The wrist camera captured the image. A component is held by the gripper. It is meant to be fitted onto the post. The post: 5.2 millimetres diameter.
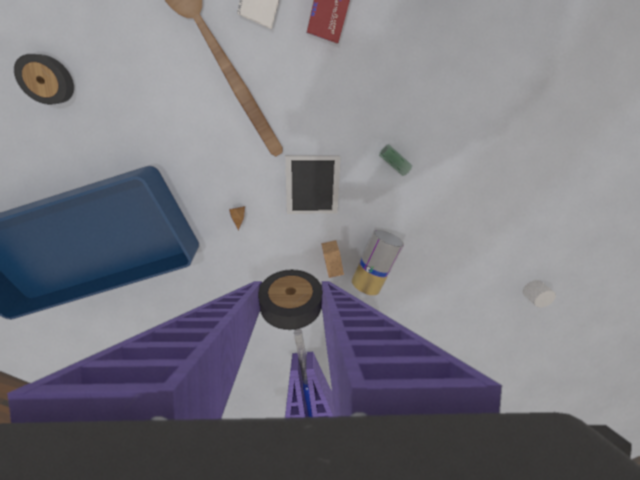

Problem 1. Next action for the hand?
Swing the component's back end 5.6 degrees left and 6.0 degrees to the far side, pivoting on its leading end. Shift the component 1 mm right and 5 mm to the far side. Then guide it straight on.
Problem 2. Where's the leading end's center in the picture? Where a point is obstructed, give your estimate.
(291, 305)
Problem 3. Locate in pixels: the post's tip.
(297, 332)
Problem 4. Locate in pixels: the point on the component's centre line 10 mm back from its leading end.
(290, 292)
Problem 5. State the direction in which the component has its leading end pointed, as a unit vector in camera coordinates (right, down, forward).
[-0.03, 0.80, 0.60]
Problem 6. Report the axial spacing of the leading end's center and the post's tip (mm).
26 mm
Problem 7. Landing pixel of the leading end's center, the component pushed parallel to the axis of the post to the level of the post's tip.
(297, 338)
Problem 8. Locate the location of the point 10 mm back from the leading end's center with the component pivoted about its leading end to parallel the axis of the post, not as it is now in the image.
(288, 291)
